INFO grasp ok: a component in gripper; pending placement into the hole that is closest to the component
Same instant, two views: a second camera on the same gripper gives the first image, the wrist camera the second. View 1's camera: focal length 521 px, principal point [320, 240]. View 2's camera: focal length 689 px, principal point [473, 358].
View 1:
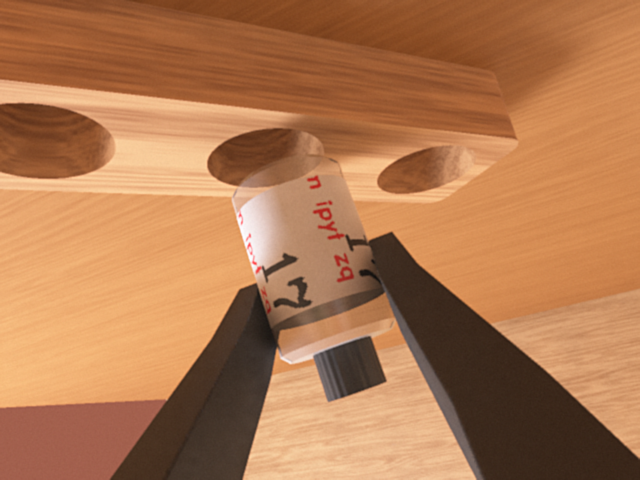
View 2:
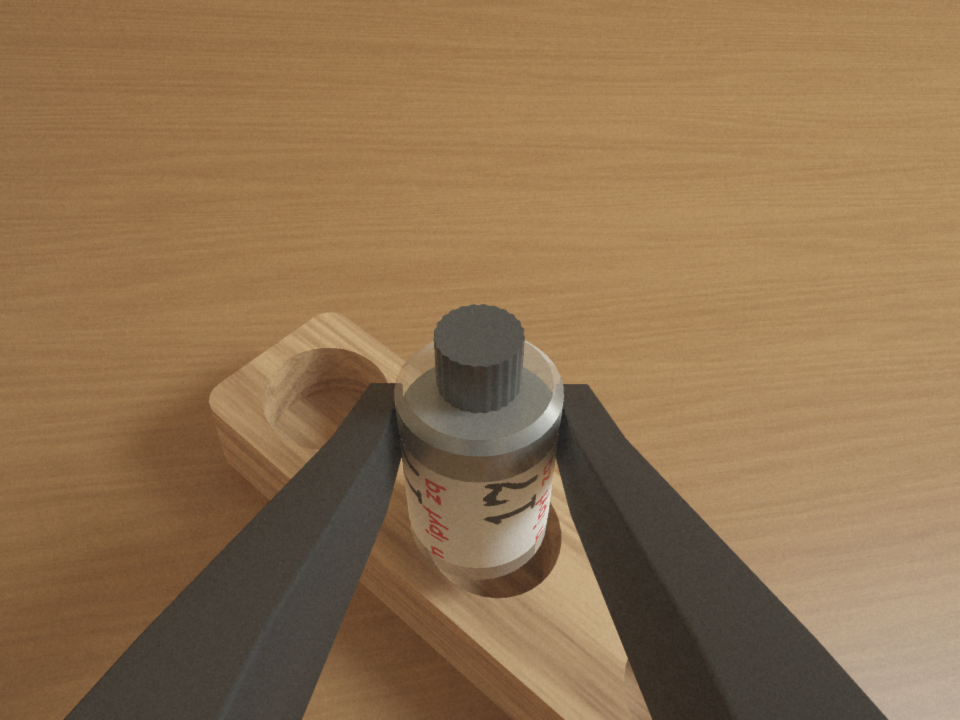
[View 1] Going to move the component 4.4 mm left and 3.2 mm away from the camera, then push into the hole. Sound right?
No. Tilt the component's back end 9° left and 4° towards the camera, pivoting on its leading end. Then make that move, and guide it straight in.
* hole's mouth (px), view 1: [266, 160]
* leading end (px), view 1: [285, 179]
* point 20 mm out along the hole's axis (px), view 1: [276, 223]
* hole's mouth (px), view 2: [493, 529]
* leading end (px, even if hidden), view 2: [478, 520]
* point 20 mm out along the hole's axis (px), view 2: [506, 491]
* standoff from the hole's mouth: 8.5 mm
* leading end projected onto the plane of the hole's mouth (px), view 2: [473, 535]
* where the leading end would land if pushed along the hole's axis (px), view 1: [280, 153]

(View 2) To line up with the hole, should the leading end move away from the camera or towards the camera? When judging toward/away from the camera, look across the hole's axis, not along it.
away

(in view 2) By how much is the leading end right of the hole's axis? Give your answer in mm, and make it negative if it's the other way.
-4.2

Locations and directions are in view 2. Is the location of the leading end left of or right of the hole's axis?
left
